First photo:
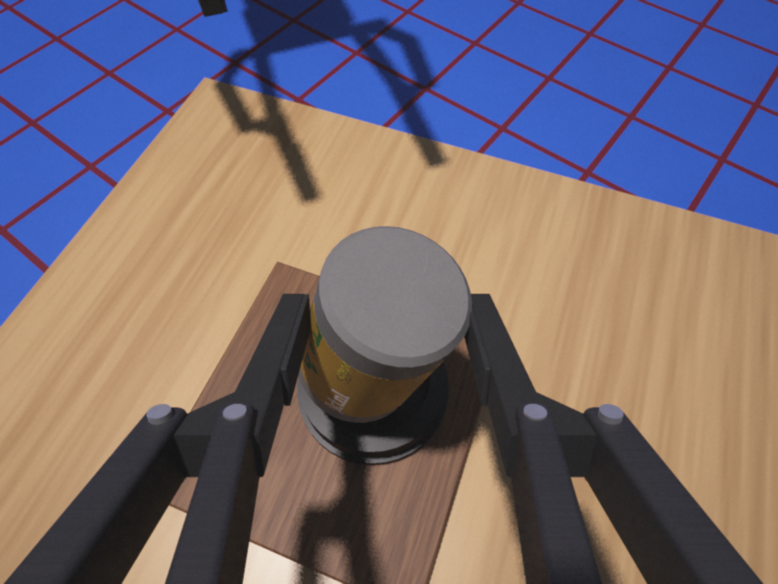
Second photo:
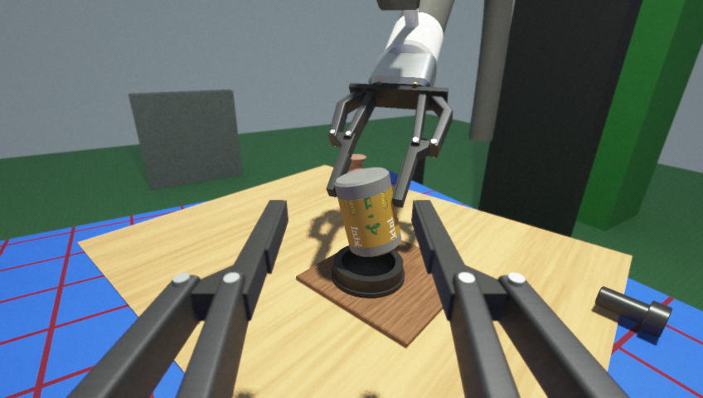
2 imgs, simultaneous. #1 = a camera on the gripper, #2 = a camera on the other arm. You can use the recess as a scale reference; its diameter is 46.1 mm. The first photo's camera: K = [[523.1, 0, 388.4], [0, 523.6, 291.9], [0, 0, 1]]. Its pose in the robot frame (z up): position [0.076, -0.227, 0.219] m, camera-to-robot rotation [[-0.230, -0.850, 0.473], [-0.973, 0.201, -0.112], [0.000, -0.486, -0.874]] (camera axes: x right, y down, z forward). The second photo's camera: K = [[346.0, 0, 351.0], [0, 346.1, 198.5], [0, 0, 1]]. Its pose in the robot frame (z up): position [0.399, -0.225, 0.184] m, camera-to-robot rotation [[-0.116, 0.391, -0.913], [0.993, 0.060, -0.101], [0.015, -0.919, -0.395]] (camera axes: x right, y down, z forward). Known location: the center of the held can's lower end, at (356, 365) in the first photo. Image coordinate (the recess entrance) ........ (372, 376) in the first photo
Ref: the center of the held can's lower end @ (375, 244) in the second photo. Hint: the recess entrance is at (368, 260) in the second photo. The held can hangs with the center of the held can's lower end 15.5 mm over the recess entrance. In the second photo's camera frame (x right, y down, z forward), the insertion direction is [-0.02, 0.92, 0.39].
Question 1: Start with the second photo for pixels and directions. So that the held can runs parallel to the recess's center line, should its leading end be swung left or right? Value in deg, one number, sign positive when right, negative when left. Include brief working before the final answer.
Leading end at (375, 244)
50 mm back along its center line: (363, 188)
If it were straight, that would be at (378, 189)
The difference has a component of 15.1 px left
At about 1.28 px/mm, that's 15.1 / 1.28 = 11.8 mm
Its top leans asin(11.8 / 50) = 14° that way, so its leading end points right
Answer: -14
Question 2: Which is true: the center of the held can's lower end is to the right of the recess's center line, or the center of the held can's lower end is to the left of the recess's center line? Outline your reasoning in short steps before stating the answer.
Leading end at (375, 244), recess at (368, 260)
Gap along the axis ≈ 15.5 mm
Pushed straight in, it lands at (375, 260)
Its miss has a component of 6.7 px right
Scale that way ≈ 1.17 px/mm
Offset = 6.7 / 1.17 = 5.7 mm
Answer: right
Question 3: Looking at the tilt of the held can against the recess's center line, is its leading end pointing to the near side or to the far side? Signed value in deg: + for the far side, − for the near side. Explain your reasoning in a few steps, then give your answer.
Leading end at (375, 244)
50 mm back along its center line: (363, 188)
If it were straight, that would be at (378, 189)
The difference has a component of 1.8 px to the far side
At about 0.47 px/mm, that's 1.8 / 0.47 = 3.8 mm
Its top leans asin(3.8 / 50) = 4° that way, so its leading end points to the near side
Answer: -4
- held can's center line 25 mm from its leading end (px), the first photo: (370, 339)
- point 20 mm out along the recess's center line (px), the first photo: (370, 357)
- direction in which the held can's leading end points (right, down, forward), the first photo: [-0.25, 0.46, 0.85]
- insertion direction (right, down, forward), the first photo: [0.00, 0.49, 0.87]
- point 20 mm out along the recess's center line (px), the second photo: (369, 239)
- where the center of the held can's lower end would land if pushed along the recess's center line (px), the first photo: (358, 379)
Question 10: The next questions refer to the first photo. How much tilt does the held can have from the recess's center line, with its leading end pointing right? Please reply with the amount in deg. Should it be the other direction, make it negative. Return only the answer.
-14
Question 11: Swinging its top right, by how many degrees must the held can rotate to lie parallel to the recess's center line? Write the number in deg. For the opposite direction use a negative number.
-14
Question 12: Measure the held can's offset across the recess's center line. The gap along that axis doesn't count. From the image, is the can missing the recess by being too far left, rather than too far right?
Yes
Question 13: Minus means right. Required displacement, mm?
-5.7 mm
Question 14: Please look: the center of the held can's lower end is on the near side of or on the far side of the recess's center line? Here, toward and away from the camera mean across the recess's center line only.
near side
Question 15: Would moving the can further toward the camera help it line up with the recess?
No
